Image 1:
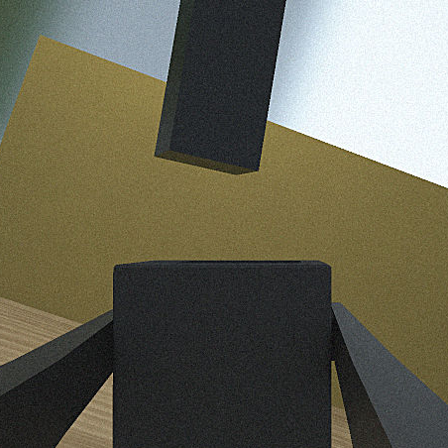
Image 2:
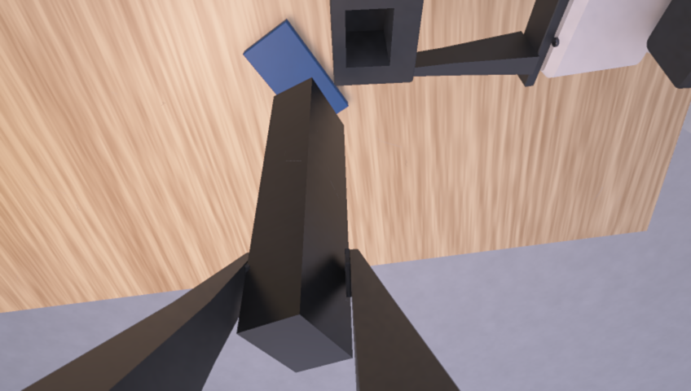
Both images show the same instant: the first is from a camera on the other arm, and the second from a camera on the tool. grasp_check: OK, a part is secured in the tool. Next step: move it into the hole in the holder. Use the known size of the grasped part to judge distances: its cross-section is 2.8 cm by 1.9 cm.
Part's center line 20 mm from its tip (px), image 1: (216, 100)
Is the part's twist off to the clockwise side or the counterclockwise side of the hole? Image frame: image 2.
counterclockwise
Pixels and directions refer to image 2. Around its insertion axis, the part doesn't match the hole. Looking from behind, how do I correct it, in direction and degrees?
Clockwise by 26.7°
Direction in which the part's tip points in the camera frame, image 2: [-0.03, -0.71, 0.70]
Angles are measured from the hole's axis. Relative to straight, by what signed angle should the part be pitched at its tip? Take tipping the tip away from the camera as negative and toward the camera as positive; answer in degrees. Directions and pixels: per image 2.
+9.1°
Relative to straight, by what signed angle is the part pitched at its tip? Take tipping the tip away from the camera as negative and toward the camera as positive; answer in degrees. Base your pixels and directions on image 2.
-9.1°
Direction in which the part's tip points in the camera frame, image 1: [-0.16, 0.99, -0.04]
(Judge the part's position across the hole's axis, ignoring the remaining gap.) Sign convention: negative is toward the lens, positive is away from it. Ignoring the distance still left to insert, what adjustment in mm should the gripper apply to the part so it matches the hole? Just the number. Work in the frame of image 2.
-13
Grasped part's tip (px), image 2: (309, 111)
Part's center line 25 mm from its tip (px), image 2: (308, 147)
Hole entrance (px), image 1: (242, 261)
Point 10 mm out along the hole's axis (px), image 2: (370, 53)
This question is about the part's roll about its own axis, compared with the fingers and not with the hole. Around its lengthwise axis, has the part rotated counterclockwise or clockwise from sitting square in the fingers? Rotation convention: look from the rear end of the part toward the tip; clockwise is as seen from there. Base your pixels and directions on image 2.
Counterclockwise
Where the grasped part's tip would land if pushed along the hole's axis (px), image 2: (309, 67)
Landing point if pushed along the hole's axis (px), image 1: (205, 258)
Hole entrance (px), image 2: (368, 39)
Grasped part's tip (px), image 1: (205, 163)
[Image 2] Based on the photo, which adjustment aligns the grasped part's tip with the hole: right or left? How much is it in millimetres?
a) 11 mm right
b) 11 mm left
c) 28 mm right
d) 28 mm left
c
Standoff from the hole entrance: 30 mm
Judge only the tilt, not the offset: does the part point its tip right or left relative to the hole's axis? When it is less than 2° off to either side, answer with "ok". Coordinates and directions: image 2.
ok
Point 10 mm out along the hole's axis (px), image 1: (242, 222)
